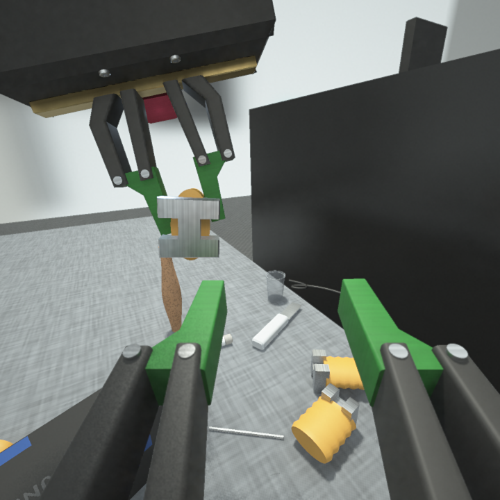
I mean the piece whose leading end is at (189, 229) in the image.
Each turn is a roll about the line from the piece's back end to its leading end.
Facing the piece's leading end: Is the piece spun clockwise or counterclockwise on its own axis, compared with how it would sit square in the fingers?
clockwise
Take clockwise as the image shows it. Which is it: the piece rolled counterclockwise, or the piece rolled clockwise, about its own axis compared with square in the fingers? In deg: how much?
clockwise, 17°
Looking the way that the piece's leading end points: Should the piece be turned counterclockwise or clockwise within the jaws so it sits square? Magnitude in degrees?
clockwise, 17°
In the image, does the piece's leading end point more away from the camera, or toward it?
toward
